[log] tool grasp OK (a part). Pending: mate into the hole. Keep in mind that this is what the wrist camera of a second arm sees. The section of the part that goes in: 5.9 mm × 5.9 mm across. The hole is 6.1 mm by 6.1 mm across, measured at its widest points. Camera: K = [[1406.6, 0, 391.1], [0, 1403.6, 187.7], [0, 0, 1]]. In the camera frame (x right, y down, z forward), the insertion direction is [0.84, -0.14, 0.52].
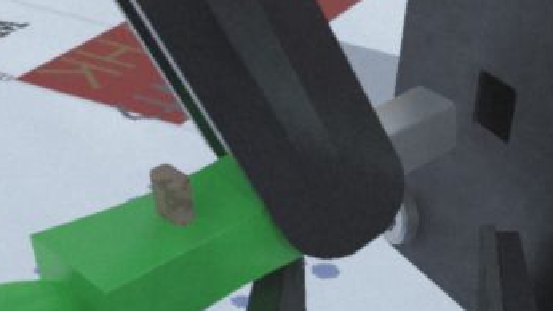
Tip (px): (438, 116)
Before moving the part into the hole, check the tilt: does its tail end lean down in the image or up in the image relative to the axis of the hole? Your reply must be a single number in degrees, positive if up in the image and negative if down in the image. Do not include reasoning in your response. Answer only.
-16
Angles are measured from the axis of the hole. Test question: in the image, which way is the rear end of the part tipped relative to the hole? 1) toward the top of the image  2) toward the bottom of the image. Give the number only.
2
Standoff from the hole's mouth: 3.8 mm
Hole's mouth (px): (493, 107)
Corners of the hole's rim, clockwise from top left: (481, 70), (515, 92), (506, 145), (473, 122)
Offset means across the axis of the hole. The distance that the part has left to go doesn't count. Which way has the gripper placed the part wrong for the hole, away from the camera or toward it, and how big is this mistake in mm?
Away from the camera, 5.2 mm.
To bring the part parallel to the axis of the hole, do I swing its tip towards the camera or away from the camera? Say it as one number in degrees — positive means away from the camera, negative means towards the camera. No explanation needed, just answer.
-4
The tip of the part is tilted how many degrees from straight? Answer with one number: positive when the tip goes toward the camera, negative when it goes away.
-4°
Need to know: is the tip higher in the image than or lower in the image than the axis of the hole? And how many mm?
0.1 mm lower
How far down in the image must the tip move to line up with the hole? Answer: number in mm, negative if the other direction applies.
-0.1
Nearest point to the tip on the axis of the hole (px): (464, 111)
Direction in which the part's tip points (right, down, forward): [0.74, -0.40, 0.54]
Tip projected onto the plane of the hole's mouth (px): (466, 112)
